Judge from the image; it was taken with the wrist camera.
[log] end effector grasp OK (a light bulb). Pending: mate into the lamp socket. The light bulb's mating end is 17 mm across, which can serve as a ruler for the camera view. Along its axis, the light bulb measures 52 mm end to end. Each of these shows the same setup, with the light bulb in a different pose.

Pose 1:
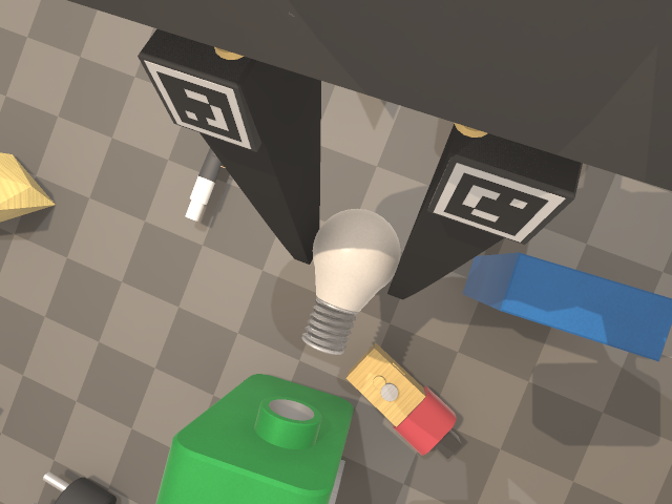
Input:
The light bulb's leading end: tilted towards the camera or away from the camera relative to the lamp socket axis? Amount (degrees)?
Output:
Away, 3°
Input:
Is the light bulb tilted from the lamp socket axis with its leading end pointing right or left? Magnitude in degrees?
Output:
Left, 5°
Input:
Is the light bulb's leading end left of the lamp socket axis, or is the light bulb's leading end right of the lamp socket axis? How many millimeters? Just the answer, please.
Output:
Right, 5.0 mm
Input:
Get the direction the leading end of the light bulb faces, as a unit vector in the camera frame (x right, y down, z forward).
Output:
[-0.34, 0.94, 0.06]
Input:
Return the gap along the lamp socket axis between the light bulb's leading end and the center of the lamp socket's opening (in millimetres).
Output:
26.7 mm

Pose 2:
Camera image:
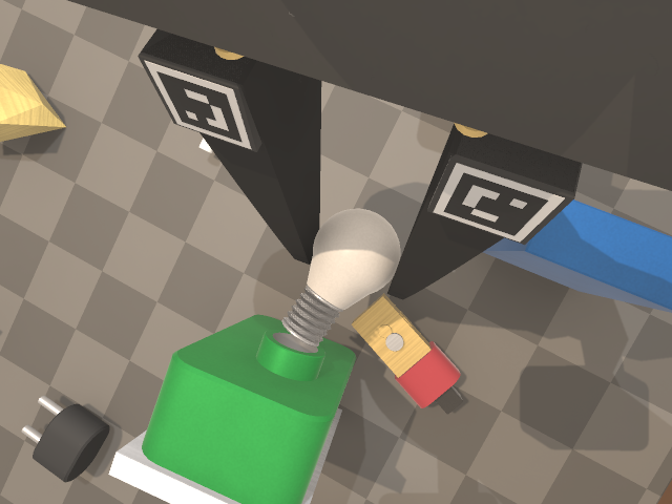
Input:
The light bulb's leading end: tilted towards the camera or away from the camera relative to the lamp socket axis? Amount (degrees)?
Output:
0°
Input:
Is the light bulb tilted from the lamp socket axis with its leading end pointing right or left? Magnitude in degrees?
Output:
Left, 15°
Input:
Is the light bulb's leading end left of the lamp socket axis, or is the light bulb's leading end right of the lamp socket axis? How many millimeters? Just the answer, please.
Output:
Right, 0.4 mm
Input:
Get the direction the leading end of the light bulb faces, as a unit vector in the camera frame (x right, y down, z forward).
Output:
[-0.57, 0.82, 0.05]
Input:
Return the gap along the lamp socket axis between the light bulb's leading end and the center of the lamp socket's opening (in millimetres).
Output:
3.0 mm

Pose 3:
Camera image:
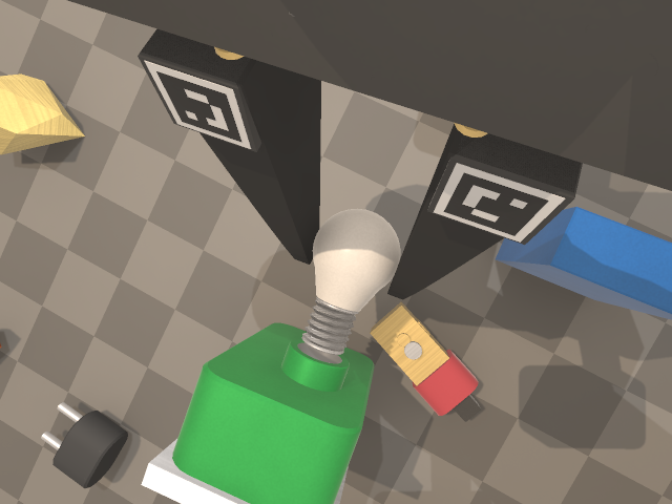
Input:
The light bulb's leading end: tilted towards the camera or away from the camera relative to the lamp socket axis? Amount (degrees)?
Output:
0°
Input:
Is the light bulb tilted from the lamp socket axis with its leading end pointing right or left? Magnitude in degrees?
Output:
0°
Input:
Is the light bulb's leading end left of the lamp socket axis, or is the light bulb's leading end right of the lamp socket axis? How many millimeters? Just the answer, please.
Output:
0.0 mm
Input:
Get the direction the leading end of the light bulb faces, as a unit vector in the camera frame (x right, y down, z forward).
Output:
[-0.34, 0.94, 0.06]
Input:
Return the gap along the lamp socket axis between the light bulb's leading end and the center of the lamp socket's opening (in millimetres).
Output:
2.9 mm

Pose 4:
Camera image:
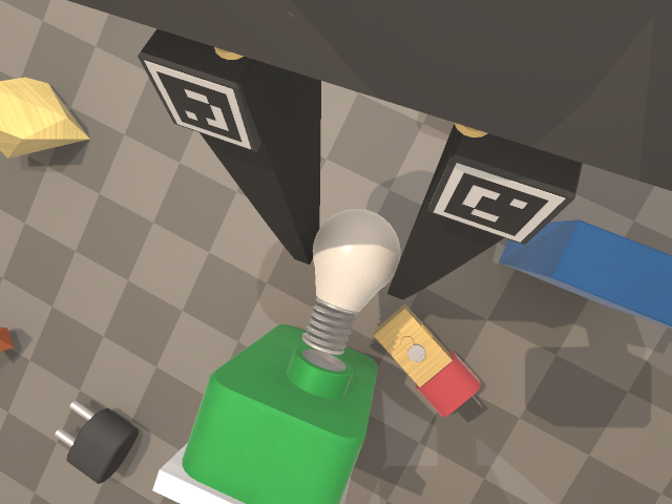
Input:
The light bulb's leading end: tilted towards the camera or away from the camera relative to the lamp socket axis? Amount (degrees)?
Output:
Towards, 2°
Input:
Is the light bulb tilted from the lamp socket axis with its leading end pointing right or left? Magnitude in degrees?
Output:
0°
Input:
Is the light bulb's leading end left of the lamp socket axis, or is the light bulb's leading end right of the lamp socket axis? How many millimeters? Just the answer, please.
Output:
Left, 2.4 mm
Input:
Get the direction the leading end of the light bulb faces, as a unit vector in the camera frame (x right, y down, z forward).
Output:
[-0.34, 0.94, 0.06]
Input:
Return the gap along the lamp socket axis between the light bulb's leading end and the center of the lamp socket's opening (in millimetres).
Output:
5.7 mm

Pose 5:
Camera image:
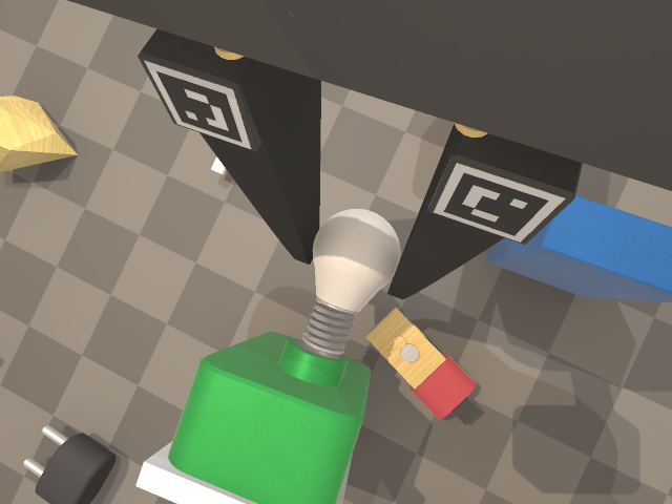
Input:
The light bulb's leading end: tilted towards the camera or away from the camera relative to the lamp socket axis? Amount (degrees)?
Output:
Away, 5°
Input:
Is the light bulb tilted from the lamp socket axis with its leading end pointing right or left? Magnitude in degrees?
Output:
Left, 2°
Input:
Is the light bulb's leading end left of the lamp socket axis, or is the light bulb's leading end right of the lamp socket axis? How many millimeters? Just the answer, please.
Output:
Right, 1.3 mm
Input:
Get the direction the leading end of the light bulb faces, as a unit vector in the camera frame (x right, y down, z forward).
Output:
[-0.34, 0.94, 0.06]
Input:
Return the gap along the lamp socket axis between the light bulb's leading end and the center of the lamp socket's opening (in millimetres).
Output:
1.8 mm

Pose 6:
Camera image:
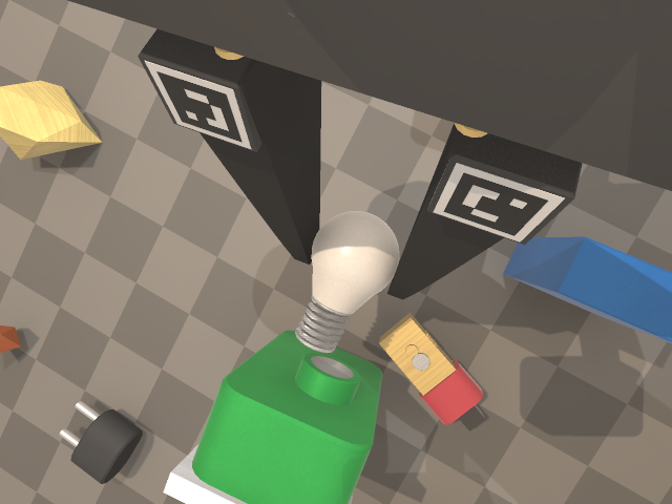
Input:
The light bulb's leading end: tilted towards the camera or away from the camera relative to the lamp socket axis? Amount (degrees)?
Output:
Away, 5°
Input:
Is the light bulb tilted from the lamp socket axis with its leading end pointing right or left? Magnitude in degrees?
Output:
Left, 4°
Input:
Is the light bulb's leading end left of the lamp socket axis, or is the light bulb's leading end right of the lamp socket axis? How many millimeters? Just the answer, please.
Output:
Left, 9.7 mm
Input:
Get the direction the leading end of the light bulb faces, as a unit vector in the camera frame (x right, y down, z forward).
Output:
[-0.41, 0.89, 0.19]
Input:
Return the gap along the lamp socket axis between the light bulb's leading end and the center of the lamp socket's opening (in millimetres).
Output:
7.4 mm

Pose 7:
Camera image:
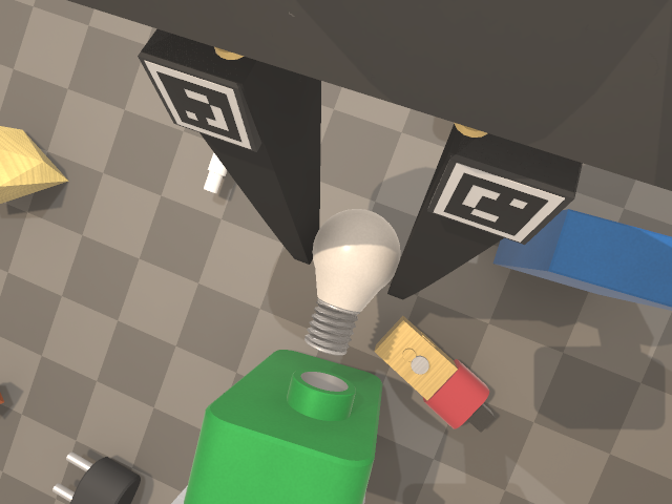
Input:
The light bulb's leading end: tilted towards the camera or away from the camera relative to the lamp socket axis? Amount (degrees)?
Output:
Away, 1°
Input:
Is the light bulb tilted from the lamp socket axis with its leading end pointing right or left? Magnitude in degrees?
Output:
Left, 4°
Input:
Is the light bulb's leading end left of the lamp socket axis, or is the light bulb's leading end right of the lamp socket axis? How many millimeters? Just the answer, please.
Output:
Left, 2.8 mm
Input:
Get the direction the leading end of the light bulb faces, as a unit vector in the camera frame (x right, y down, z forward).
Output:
[-0.31, 0.95, 0.06]
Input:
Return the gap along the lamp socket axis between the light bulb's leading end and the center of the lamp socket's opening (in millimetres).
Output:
11.2 mm

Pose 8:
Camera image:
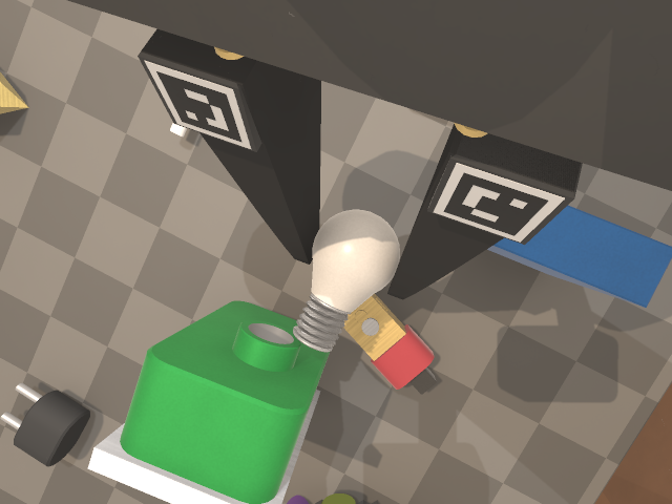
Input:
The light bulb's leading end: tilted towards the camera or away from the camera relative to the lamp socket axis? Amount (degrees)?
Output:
0°
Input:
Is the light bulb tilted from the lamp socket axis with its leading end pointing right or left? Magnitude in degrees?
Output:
Left, 7°
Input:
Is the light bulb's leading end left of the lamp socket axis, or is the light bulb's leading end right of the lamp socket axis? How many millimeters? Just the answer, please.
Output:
Right, 15.1 mm
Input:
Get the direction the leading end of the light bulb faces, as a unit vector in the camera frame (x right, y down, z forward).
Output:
[-0.44, 0.89, 0.11]
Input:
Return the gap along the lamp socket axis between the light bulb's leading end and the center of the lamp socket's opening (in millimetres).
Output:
1.9 mm
